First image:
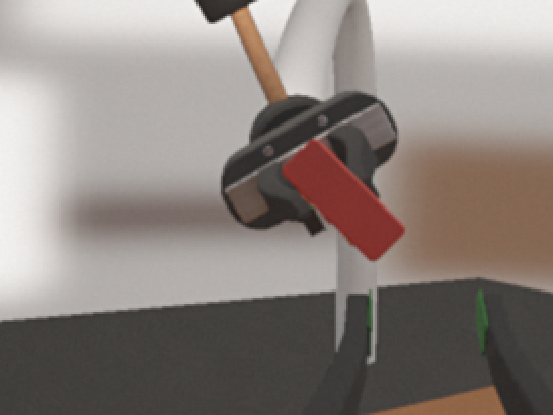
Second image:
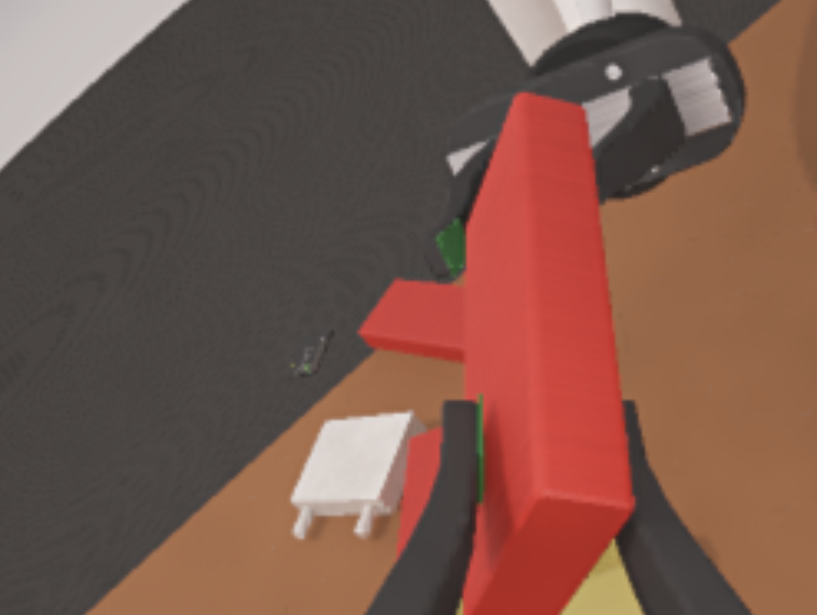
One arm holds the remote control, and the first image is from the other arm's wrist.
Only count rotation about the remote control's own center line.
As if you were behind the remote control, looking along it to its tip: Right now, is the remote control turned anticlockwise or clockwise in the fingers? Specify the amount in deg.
clockwise, 15.4°

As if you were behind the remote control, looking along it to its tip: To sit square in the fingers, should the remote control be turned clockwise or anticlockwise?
anticlockwise

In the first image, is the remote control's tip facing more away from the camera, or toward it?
toward

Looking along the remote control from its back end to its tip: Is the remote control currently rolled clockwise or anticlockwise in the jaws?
clockwise

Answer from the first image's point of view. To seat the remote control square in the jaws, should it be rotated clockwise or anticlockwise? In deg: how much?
clockwise, 15.4°
